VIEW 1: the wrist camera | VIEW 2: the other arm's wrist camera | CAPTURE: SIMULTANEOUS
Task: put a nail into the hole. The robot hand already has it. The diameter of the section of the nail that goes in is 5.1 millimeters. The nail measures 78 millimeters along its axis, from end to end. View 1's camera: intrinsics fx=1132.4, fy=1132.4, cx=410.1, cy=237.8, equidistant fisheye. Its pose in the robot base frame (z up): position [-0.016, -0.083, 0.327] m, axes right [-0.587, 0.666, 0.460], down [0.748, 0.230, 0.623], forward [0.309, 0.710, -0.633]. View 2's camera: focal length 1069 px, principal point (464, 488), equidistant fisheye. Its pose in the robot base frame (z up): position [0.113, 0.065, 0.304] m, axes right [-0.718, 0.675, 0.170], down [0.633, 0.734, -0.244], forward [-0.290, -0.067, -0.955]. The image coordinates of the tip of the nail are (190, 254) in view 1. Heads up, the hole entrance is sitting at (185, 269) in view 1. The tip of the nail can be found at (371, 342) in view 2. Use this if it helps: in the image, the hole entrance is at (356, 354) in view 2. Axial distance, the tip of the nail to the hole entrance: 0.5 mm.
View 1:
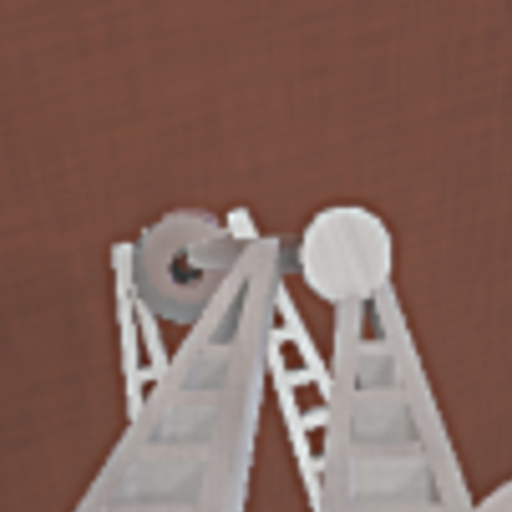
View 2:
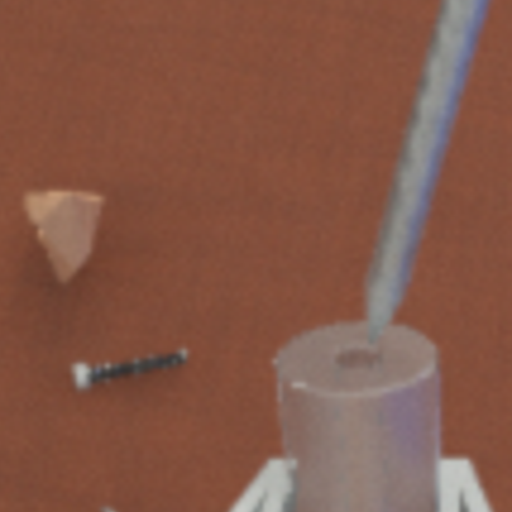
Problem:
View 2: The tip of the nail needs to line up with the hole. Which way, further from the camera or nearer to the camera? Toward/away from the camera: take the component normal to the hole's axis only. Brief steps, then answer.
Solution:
Tip at (371, 342), hole at (356, 354)
Gap along the axis ≈ 0.5 mm
Pushed straight in, it lands at (371, 345)
Its miss has a component of 7.8 px further from the camera
Scale that way ≈ 3.58 px/mm
Offset = 7.8 / 3.58 = 2.2 mm
Answer: Nearer
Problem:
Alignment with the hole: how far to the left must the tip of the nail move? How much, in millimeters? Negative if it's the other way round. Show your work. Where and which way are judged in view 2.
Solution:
Tip at (371, 342), hole at (356, 354)
Gap along the axis ≈ 0.5 mm
Pushed straight in, it lands at (371, 345)
Its miss has a component of 15.5 px to the right
Scale that way ≈ 8.14 px/mm
Offset = 15.5 / 8.14 = 1.9 mm
Answer: 1.9
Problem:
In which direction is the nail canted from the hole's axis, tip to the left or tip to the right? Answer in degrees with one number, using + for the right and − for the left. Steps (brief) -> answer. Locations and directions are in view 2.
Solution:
Tip at (371, 342)
30 mm back along its center line: (433, 113)
If it were straight, that would be at (362, 104)
The difference has a component of 70.4 px to the right
At about 8.93 px/mm, that's 70.4 / 8.93 = 7.9 mm
Its tail end leans asin(7.9 / 30) = 15° that way, so its tip points to the left
Answer: -15
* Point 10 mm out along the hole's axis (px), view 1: (183, 273)
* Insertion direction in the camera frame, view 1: [-0.17, -0.05, 0.98]
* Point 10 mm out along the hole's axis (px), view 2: (352, 278)
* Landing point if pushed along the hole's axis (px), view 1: (190, 254)
